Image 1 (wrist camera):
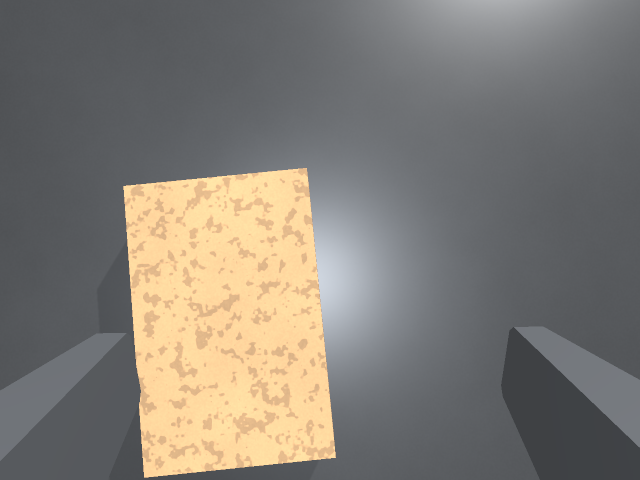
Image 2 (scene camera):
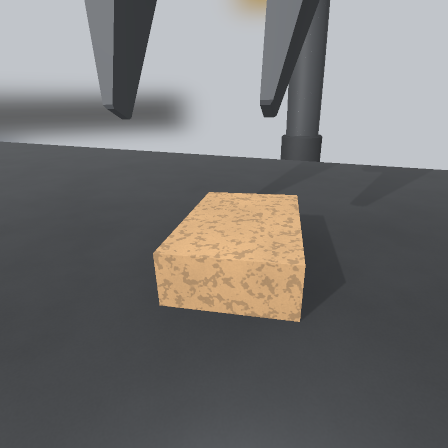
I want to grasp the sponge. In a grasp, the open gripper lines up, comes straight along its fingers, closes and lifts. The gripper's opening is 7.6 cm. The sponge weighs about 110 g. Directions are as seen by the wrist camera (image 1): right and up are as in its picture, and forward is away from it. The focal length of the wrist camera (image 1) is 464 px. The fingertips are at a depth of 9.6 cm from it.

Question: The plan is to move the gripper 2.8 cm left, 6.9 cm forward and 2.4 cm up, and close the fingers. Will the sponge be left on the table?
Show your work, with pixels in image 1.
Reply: Open fingertips: [133, 244] and [348, 240]
Their height above the table: 1.1 cm
Way in: clear.
The fingers overlap it by 2.0 cm from their tips.
Width at the pads: 6.0 cm
Once gripped, the pads press on it head-on.
Weight: about 110 g
Center of mass: [234, 315]
The pads can hold that.
Answer: No.

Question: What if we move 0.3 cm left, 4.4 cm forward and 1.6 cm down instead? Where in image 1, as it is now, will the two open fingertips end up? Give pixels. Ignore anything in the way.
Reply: [182, 379] and [435, 376]

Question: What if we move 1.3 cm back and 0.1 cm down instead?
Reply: [108, 386] and [533, 380]
